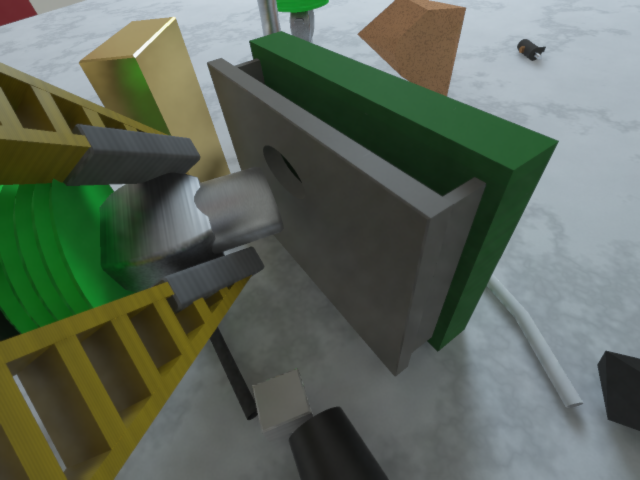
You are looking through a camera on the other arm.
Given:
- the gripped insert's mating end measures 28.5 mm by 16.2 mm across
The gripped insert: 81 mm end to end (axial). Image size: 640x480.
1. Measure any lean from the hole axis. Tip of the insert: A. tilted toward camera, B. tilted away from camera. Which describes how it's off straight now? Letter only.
A

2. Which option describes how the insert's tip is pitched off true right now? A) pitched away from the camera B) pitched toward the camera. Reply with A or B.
B

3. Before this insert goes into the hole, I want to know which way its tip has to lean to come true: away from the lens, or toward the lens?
Away from the lens

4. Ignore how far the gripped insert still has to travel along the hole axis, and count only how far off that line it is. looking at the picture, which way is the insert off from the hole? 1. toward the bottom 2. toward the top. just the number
1

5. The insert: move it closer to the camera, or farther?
Farther

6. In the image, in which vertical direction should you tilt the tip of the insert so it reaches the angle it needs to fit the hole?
Up

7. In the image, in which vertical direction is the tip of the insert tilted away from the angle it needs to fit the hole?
Down
